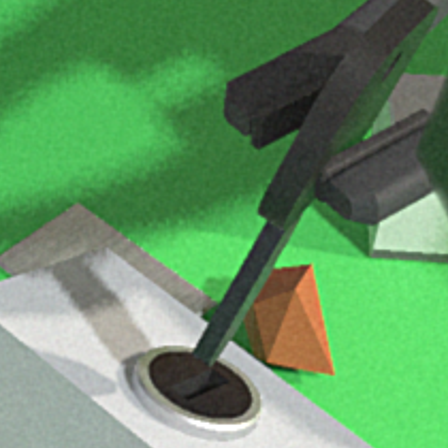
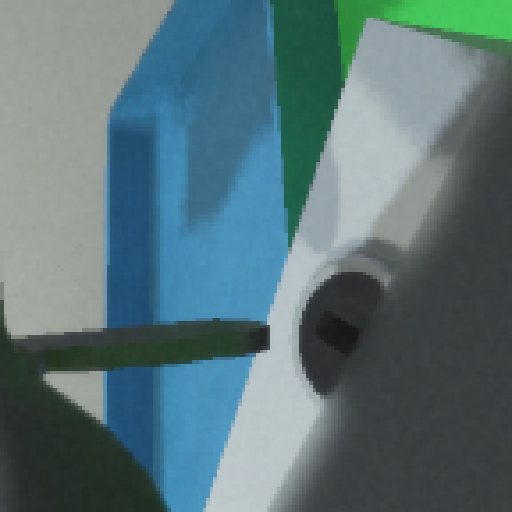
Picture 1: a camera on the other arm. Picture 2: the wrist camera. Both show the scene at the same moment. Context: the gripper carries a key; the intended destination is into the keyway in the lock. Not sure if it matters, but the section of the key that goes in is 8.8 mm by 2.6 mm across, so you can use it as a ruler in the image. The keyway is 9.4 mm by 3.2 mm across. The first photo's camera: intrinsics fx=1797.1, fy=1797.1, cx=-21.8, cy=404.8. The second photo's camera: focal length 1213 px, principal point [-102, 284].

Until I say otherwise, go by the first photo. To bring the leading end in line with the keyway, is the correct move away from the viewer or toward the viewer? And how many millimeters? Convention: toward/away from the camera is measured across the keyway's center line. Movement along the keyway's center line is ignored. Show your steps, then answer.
The first photo: leading end at [206, 356], keyway at [200, 384]
The second photo: leading end at [263, 334], keyway at [349, 340]
Let g be the gap along the axis, d the offset away from the first photo's camera, and s the offset to the right in the first photo
s ≈ -0.7 mm
In the first photo it looks 3.6 mm out along the axis: 0.85 g + 0.53 d = 3.6
In the second photo it looks 8.6 mm out along the axis: 0.7 g - 0.72 d - 0.02 s = 8.6
Solving: g = 7.3 mm, d = -4.9 mm
=> 4.9 mm away
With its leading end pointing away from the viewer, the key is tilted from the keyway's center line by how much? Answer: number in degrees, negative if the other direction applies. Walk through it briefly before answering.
If it were straight, the key would be seen about 59° from end-on
It's seen about 50° from end-on
Its rear end leans 59 - 50 = 9° toward the viewer, so its leading end points away from the viewer
=> 9
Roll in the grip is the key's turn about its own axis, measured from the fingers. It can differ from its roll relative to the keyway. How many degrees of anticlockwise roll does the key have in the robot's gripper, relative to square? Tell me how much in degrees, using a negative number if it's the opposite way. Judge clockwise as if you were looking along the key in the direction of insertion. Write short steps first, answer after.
Across its leading end, its midline runs from [197, 351] to [214, 362]
Square in the fingers, that would run from [200, 349] to [211, 364]
So it's rolled about 25° anticlockwise
=> 25
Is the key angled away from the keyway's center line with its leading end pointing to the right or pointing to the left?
Left
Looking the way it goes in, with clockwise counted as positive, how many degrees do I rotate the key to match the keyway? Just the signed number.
+15
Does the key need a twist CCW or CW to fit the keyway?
It needs a 15° twist CW.
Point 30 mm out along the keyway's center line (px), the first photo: [280, 196]
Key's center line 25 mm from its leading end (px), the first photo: [286, 217]
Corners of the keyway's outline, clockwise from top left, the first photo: [169, 386], [212, 368], [230, 382], [187, 400]
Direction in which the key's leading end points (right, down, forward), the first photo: [-0.30, 0.65, 0.70]
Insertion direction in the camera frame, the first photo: [-0.26, 0.77, 0.58]
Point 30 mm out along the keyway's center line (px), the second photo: [113, 338]
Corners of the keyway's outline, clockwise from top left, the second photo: [324, 308], [387, 346], [376, 374], [314, 335]
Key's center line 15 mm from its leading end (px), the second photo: [136, 347]
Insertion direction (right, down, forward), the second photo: [0.90, 0.03, 0.43]
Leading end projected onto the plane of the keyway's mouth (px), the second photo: [315, 335]
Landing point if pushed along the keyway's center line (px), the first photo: [187, 400]
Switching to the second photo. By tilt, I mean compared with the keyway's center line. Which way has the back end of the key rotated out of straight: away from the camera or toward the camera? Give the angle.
Away from the camera, 8°
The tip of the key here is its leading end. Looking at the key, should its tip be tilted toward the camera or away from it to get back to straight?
away
